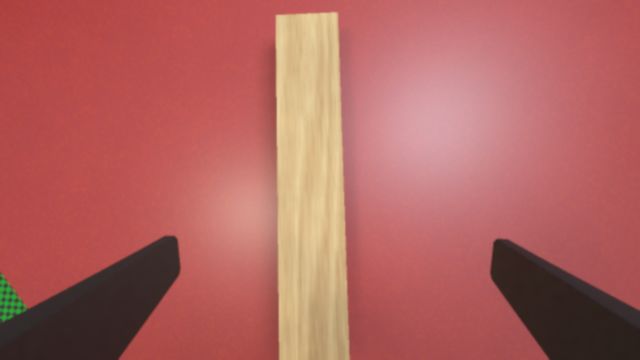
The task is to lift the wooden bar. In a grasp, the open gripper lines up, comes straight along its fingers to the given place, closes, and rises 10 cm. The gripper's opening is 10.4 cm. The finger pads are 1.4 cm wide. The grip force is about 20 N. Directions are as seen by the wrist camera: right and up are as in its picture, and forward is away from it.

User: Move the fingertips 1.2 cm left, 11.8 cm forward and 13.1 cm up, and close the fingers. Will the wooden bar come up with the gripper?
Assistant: No.
